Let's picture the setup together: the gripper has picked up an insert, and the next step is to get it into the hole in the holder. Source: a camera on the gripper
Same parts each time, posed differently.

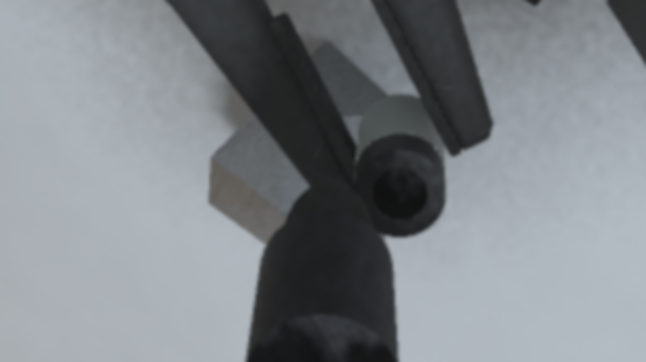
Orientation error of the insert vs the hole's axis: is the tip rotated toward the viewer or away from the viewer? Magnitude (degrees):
1° away
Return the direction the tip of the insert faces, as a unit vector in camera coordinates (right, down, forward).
[-0.01, -0.40, 0.92]

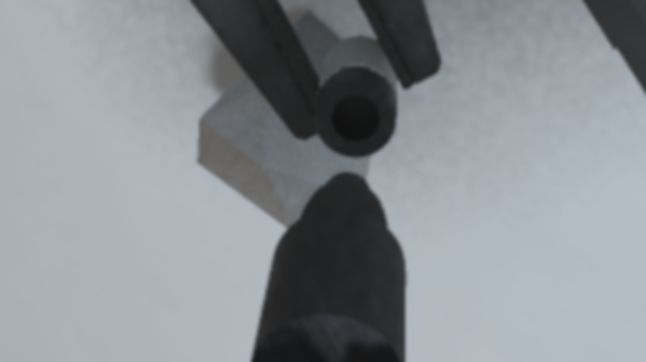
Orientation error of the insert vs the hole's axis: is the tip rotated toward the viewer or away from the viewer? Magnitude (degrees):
0°
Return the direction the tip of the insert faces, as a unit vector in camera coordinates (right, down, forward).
[0.02, -0.40, 0.91]

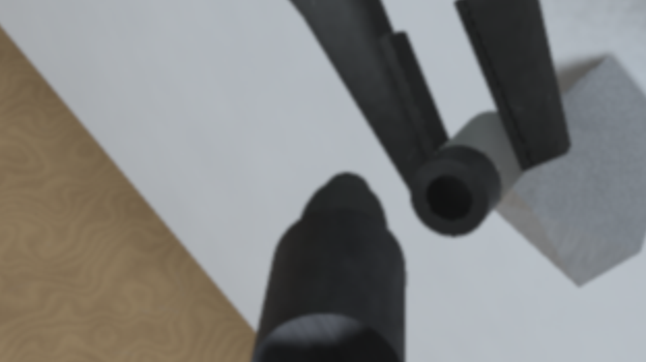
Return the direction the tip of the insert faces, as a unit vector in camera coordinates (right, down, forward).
[0.02, -0.40, 0.91]

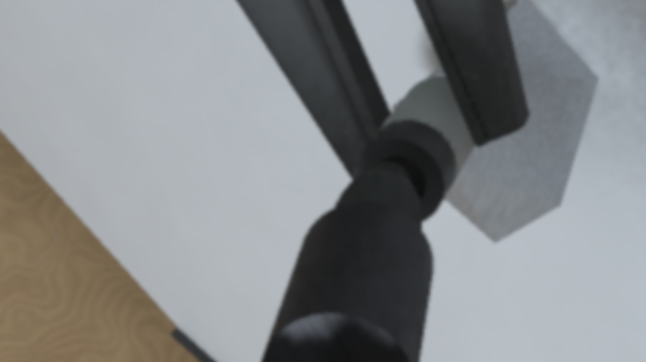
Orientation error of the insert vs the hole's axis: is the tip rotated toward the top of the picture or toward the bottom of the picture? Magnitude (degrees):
1° down
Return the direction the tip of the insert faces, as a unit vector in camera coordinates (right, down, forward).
[0.10, -0.43, 0.90]

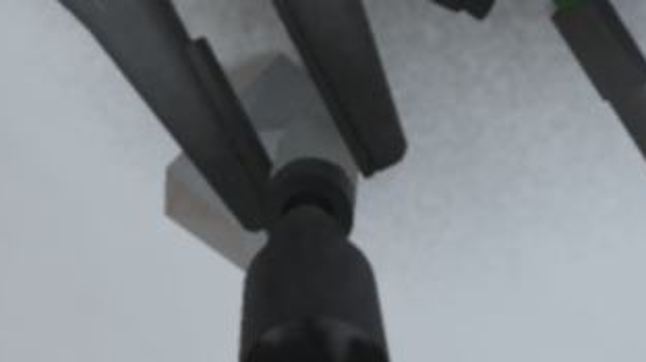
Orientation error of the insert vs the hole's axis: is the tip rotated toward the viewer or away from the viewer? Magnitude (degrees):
5° away
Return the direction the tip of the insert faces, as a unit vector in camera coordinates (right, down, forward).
[-0.06, -0.33, 0.94]

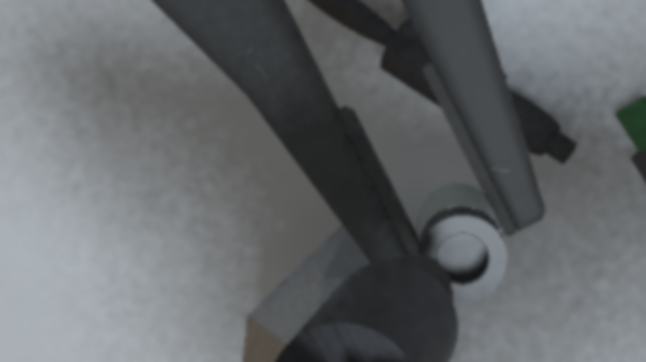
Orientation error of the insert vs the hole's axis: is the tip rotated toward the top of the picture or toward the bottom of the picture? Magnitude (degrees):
1° down
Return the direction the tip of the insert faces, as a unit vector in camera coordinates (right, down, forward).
[0.19, -0.22, 0.96]

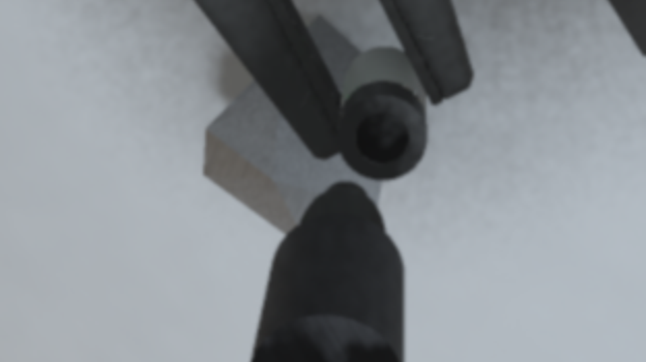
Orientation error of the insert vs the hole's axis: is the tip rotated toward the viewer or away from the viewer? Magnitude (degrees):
1° away
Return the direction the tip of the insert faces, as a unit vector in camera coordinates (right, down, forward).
[0.02, -0.39, 0.92]

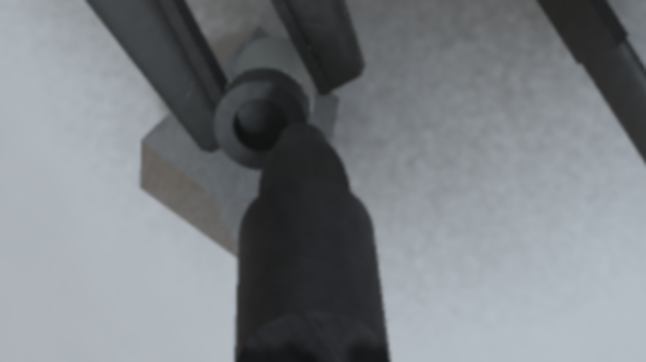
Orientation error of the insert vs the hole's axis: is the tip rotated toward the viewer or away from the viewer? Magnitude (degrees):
7° toward
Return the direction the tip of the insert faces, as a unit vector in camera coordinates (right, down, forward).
[-0.06, -0.51, 0.86]
